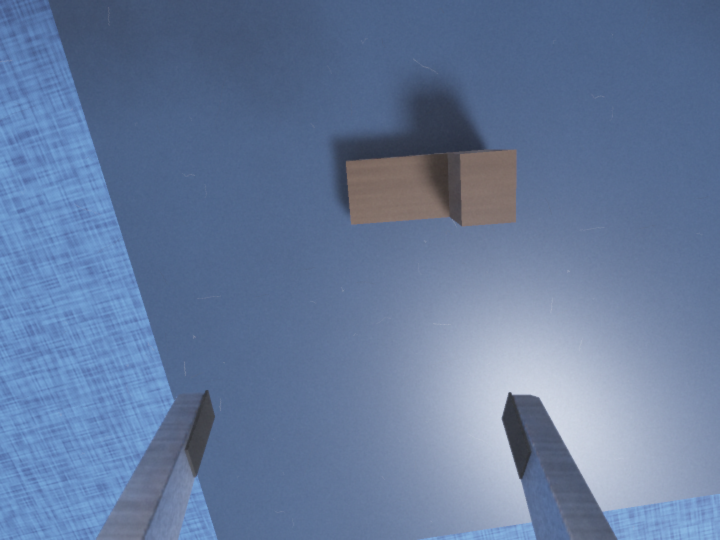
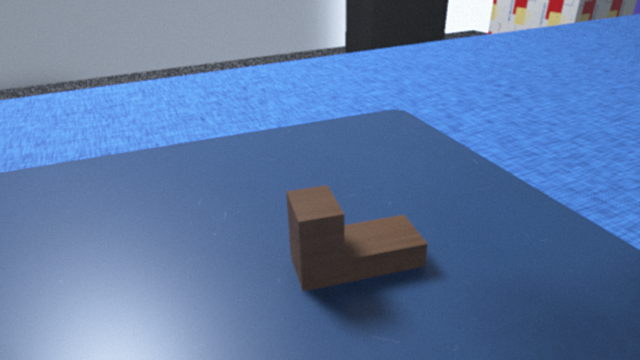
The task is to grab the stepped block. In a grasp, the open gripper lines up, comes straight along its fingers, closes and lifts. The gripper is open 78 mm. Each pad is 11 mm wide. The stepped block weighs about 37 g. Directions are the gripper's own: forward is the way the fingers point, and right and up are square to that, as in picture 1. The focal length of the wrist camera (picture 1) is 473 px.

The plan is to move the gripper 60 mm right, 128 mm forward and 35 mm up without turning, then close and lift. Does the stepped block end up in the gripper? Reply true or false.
false

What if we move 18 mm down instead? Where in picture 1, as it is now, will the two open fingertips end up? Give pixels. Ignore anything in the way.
[222, 444] and [493, 446]

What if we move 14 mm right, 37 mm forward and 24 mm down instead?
[287, 365] and [504, 367]

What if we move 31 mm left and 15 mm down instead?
[110, 438] and [384, 440]

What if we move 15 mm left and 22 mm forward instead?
[182, 345] and [438, 347]
